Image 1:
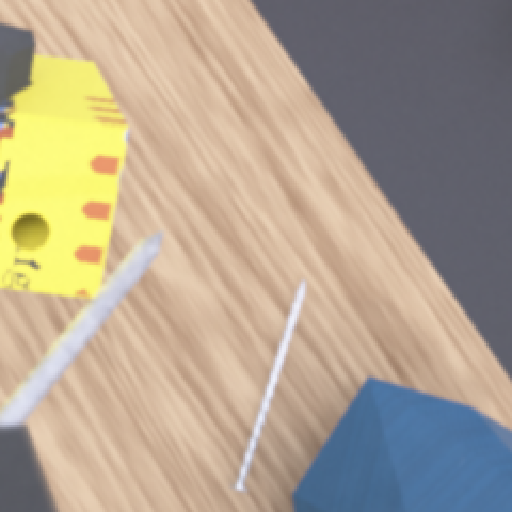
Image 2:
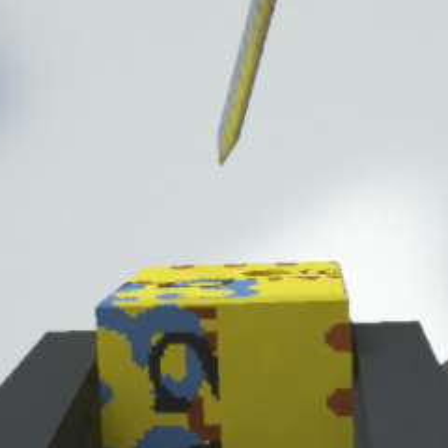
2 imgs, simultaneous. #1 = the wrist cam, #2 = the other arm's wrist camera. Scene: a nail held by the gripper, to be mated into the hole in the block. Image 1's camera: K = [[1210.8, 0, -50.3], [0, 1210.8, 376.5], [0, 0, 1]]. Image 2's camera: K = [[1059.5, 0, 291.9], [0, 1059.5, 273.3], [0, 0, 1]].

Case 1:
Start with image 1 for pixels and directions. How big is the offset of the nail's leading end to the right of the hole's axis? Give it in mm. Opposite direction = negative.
16

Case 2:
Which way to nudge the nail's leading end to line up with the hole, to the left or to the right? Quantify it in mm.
16 mm left

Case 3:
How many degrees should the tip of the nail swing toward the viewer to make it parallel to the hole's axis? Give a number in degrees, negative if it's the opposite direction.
-3

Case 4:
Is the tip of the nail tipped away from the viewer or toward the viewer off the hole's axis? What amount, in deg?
3 degrees toward

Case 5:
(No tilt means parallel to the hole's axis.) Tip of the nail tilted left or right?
Right

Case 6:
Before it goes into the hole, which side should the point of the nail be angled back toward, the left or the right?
It should be angled back toward the left.
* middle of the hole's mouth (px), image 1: (30, 231)
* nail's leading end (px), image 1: (162, 231)
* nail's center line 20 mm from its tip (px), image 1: (91, 318)
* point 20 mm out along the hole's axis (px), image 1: (39, 284)
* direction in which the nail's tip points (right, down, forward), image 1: [0.51, -0.56, 0.65]
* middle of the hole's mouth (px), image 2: (265, 273)
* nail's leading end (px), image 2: (220, 164)
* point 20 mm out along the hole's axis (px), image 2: (259, 88)
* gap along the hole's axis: 12 mm
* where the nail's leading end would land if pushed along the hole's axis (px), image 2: (224, 260)
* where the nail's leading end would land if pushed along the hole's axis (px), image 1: (148, 204)

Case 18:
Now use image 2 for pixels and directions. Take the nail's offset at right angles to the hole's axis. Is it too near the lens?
No
